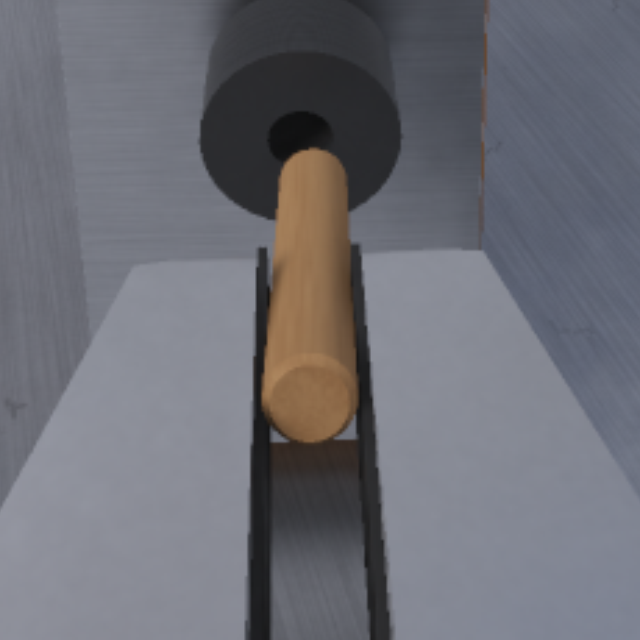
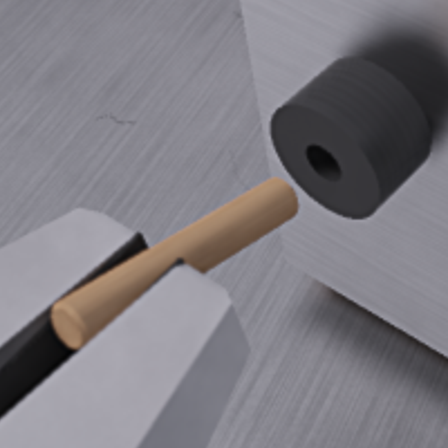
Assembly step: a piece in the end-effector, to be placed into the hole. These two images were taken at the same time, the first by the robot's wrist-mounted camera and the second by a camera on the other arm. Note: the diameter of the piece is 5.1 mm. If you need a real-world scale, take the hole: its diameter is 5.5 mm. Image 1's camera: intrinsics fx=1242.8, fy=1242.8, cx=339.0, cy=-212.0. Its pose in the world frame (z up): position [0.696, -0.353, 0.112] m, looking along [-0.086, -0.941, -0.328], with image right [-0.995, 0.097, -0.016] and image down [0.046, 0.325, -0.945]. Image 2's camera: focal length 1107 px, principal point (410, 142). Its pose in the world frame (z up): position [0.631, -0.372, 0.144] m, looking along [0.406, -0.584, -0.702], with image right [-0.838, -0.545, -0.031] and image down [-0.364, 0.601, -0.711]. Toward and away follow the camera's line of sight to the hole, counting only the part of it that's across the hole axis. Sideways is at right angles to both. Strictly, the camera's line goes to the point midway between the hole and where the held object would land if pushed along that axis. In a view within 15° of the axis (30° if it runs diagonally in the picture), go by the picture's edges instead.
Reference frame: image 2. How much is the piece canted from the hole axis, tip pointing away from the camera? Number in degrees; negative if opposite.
11.4
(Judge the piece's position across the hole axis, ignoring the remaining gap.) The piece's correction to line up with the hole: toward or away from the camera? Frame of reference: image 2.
Away
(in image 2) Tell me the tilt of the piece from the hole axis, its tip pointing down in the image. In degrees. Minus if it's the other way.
9.0
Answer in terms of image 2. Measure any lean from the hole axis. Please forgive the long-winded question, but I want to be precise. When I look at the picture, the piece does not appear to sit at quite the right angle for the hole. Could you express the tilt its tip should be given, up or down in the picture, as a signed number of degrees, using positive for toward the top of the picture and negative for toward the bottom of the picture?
+9.0°
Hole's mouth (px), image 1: (300, 139)
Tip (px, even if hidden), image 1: (313, 179)
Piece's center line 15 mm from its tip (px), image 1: (311, 271)
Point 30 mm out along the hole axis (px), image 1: (303, 434)
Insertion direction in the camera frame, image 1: [-0.04, -0.33, 0.94]
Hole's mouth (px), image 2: (323, 163)
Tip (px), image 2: (284, 196)
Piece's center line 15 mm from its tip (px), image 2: (185, 256)
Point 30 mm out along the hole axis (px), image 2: (137, 335)
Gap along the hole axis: 7.8 mm
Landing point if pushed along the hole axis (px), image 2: (328, 155)
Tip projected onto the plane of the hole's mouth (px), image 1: (311, 120)
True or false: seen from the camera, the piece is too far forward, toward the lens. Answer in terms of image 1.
True
